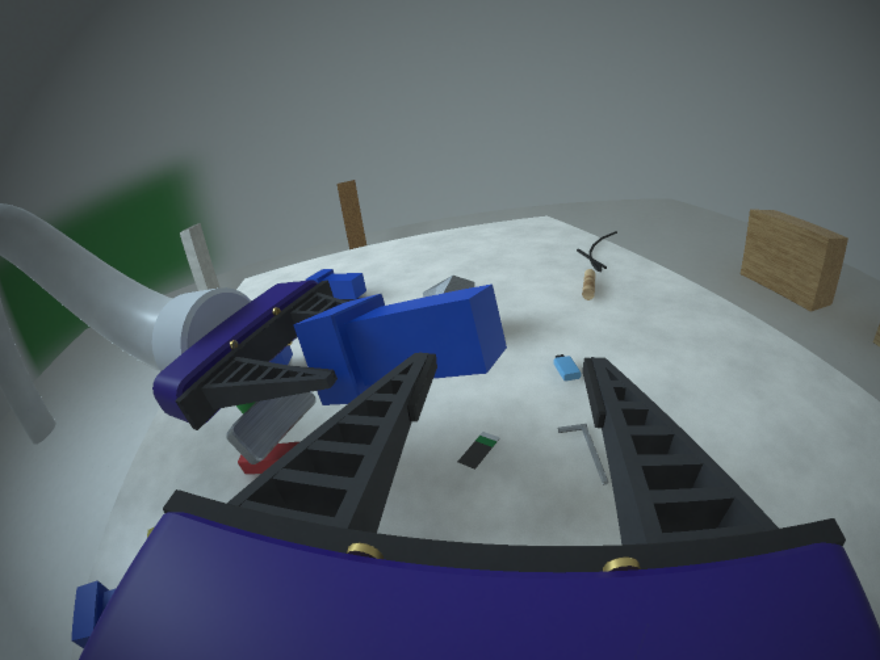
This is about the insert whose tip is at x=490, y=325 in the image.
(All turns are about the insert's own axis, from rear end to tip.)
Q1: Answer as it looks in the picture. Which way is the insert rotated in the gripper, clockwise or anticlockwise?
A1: Clockwise
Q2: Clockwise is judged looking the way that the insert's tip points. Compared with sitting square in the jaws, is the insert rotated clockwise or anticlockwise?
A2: Anticlockwise
